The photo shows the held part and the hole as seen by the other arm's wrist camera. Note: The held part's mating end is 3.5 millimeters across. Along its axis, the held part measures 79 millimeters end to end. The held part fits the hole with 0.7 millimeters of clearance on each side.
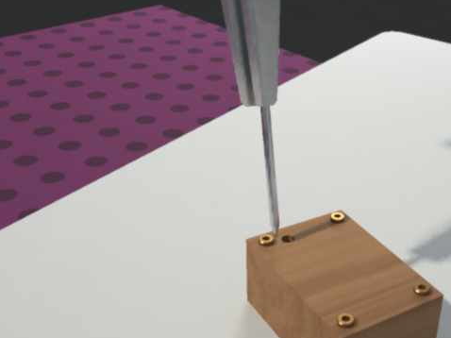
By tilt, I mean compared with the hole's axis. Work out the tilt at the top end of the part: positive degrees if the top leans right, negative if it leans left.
-5°

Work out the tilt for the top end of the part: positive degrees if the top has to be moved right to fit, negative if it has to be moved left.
+5°

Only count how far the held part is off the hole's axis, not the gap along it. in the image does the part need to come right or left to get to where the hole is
right

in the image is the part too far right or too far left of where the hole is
too far left

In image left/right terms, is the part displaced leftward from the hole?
Yes

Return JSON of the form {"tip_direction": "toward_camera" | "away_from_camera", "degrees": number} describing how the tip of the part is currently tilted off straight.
{"tip_direction": "toward_camera", "degrees": 21}

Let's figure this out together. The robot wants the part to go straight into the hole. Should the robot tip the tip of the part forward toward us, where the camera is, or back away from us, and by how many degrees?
Back away from us, 21 degrees.

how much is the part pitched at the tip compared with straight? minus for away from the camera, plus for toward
+21°

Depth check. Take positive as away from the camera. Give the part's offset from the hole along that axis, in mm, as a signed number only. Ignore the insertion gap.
-3.3
